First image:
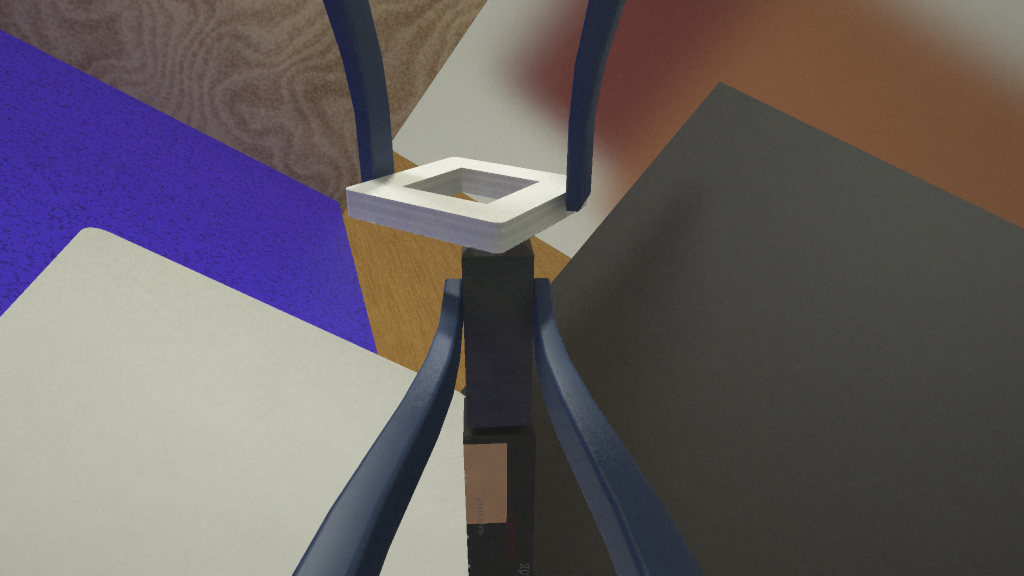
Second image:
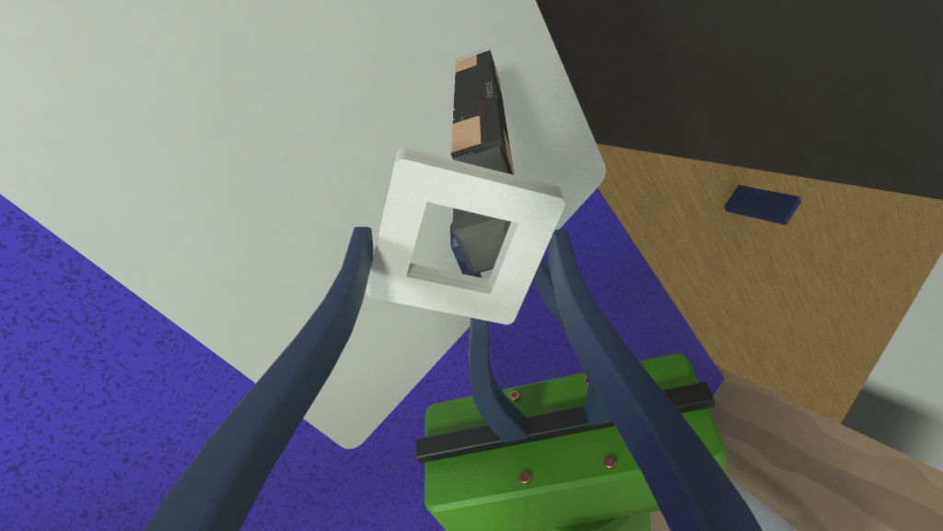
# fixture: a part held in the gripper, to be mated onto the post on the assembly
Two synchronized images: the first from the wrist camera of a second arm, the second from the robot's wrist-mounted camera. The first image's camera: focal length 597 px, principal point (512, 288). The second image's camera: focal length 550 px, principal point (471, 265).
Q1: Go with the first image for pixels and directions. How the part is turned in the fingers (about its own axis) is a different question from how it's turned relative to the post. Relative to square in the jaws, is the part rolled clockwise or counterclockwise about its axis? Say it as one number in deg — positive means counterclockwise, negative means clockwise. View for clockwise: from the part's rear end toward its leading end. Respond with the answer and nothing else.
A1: -15
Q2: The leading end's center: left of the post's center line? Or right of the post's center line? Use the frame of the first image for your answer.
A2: Left
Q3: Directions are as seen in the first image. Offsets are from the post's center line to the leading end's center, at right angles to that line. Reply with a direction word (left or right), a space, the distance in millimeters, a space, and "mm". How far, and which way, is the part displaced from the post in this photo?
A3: left 5.0 mm
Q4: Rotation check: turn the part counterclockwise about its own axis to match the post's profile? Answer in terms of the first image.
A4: Yes
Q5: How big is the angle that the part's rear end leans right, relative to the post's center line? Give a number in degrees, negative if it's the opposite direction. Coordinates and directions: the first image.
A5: 1
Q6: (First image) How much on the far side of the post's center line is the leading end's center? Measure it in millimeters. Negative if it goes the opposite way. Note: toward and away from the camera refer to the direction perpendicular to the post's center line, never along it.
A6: 8.1
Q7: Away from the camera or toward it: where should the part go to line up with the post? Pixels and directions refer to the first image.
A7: Toward it
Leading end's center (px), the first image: (472, 210)
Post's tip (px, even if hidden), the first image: (496, 234)
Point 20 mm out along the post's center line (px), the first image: (495, 139)
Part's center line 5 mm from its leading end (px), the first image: (472, 188)
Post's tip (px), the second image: (488, 250)
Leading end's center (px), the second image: (460, 236)
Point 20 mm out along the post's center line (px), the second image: (491, 300)
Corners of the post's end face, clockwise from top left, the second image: (462, 239), (503, 228), (514, 261), (475, 272)
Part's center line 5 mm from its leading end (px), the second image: (460, 248)
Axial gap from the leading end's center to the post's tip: 2.9 mm
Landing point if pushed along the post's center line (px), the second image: (460, 230)
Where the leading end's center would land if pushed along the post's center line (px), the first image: (473, 223)
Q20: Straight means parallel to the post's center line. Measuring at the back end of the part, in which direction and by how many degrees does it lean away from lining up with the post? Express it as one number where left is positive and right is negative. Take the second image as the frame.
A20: -2°
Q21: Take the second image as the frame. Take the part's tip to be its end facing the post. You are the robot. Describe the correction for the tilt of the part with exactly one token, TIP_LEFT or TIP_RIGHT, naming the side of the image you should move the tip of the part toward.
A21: TIP_RIGHT
